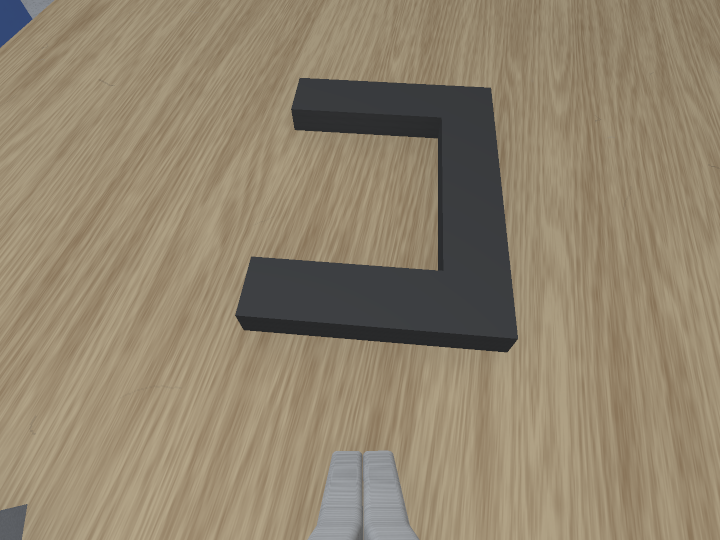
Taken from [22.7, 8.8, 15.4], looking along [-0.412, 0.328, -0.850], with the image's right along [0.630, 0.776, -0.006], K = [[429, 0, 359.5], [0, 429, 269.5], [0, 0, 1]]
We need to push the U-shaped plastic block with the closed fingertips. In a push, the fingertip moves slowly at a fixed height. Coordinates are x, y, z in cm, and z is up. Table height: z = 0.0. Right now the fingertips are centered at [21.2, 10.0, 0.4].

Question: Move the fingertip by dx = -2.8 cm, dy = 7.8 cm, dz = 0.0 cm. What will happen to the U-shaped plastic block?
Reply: It slides, and turns counterclockwise by about 10° (seen from above).
